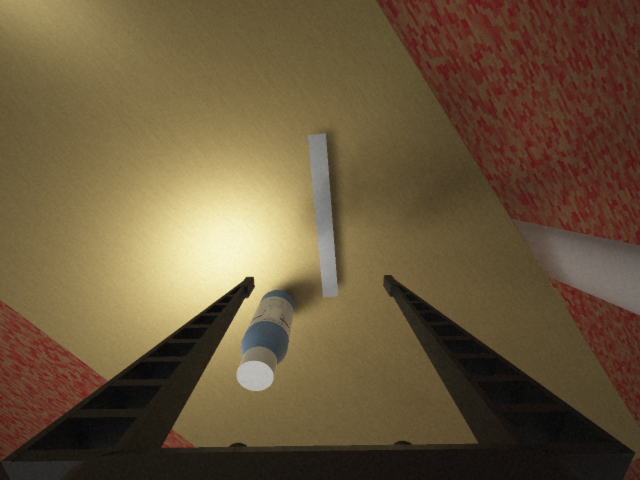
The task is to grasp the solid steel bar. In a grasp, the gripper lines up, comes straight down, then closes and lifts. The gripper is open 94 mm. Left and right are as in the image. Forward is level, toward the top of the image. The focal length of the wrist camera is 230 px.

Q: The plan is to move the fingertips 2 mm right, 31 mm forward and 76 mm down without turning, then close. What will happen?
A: It's held firmly, and lifts cleanly.

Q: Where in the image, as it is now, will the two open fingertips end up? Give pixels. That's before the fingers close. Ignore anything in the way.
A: (274, 221) and (367, 220)

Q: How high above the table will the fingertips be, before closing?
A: 11 mm

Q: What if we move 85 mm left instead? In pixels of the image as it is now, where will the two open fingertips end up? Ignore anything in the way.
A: (137, 282) and (266, 281)

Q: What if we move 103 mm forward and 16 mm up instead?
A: (233, 122) and (404, 121)

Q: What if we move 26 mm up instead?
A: (243, 299) and (394, 298)

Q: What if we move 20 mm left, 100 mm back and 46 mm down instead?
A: (254, 351) and (345, 350)
